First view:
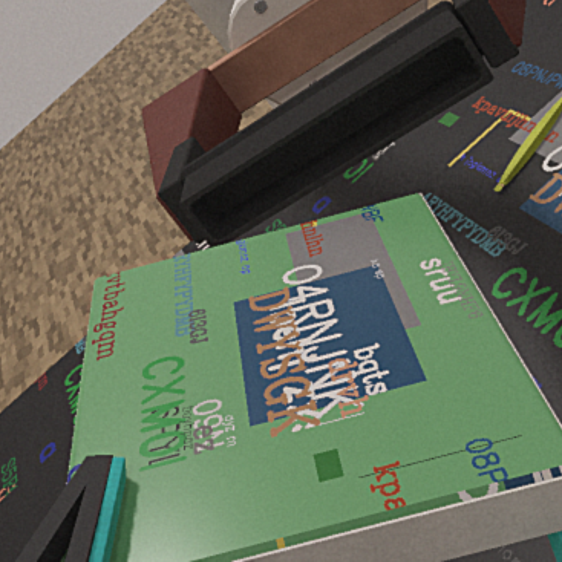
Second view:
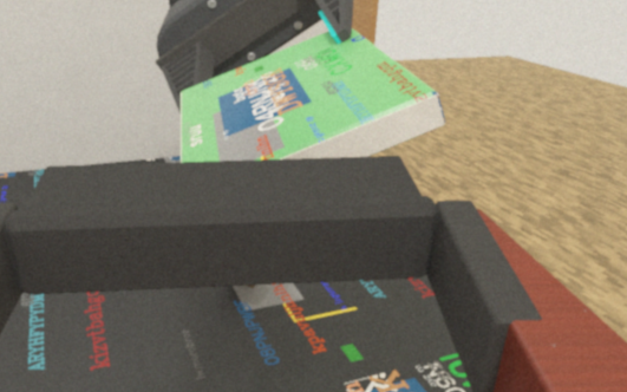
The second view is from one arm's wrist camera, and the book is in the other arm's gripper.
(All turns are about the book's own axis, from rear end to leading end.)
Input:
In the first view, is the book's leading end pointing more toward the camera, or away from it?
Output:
Away

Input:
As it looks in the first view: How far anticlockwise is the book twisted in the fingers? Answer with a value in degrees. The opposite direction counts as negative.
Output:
14

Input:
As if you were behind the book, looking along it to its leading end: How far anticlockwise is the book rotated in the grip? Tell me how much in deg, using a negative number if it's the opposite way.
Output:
14

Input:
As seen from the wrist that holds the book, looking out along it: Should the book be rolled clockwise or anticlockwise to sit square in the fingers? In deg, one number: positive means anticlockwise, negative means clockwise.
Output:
-14
